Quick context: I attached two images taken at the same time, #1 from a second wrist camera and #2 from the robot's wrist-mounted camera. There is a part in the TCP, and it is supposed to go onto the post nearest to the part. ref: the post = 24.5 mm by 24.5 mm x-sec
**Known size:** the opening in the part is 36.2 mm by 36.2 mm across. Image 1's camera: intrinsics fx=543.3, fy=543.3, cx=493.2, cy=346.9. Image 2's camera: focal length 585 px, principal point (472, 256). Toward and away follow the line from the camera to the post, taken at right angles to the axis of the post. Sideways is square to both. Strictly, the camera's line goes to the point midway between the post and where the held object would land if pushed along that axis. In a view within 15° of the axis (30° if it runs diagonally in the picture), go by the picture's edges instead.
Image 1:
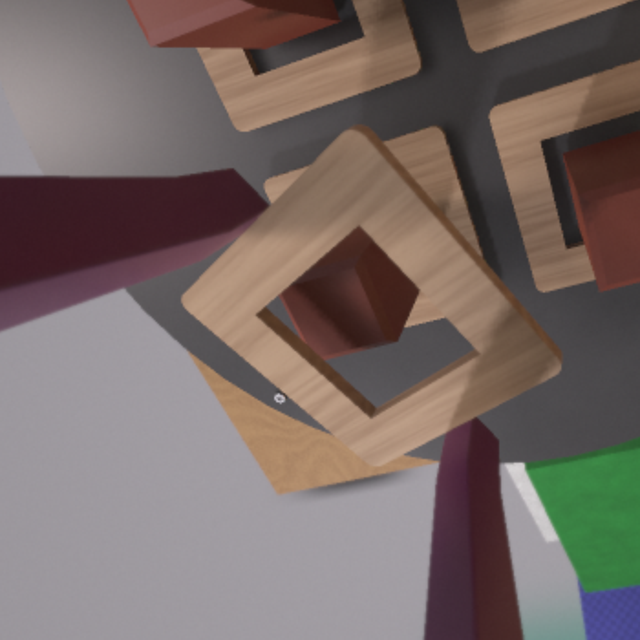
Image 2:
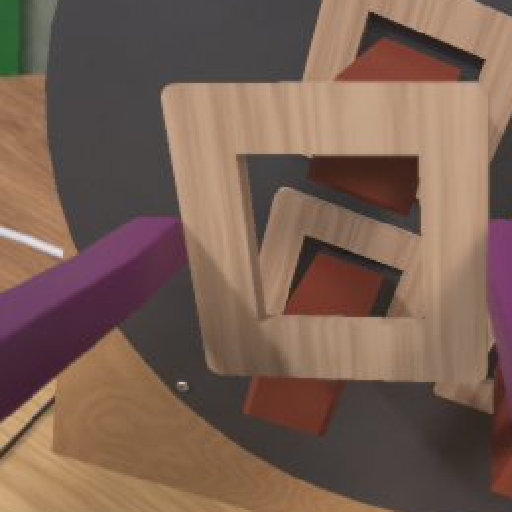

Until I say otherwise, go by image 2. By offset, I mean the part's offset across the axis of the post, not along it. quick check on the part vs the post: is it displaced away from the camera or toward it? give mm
away from the camera, 14.2 mm
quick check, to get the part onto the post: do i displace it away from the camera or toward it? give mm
toward the camera, 14.2 mm
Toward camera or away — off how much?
14.2 mm away from the camera.
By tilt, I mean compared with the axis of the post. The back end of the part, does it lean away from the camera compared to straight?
No
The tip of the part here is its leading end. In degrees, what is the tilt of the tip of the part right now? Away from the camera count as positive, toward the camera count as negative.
+7.4°
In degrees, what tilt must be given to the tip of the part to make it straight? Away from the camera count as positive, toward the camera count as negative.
-7.4°
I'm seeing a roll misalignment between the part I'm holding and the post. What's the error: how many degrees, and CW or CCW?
22.5° CCW
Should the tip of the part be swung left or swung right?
It should be swung left.
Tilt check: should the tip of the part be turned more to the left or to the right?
left
